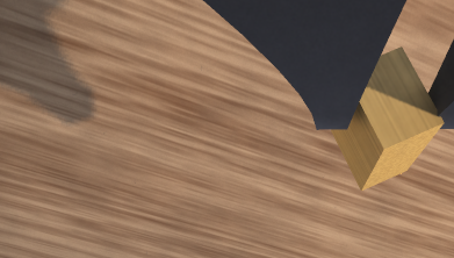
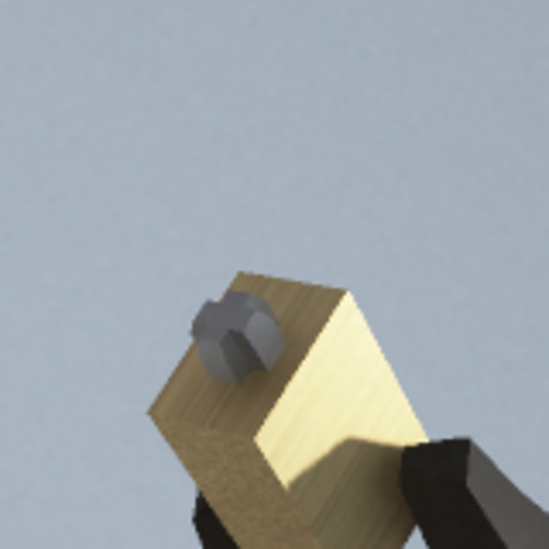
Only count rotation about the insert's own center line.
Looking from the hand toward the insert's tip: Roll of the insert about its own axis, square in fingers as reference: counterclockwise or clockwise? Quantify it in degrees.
24.2° counterclockwise
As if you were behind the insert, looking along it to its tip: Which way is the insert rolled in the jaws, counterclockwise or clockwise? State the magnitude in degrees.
24.2° counterclockwise
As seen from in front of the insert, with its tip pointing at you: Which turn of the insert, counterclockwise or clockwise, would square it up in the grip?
Counterclockwise
